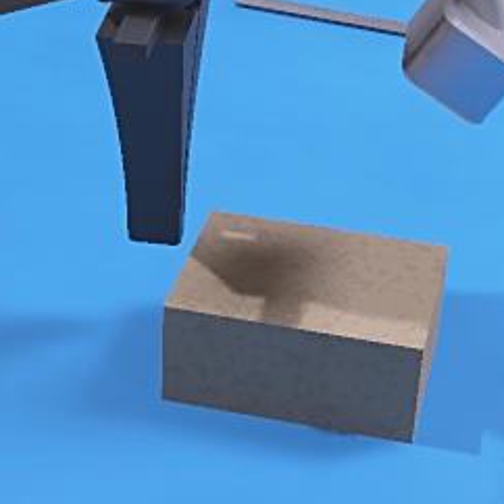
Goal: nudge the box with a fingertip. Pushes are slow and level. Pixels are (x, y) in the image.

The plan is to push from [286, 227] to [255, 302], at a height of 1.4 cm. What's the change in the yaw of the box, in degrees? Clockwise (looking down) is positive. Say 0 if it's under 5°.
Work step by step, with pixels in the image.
In the image, it goes mostly down.
The center of mass is at [307, 321]. Projected to the push's height, it's at [306, 330].
The push's line passes left of the center of mass.
Pushing down, left of the center of mass, turns it counterclockwise.
Answer: -19
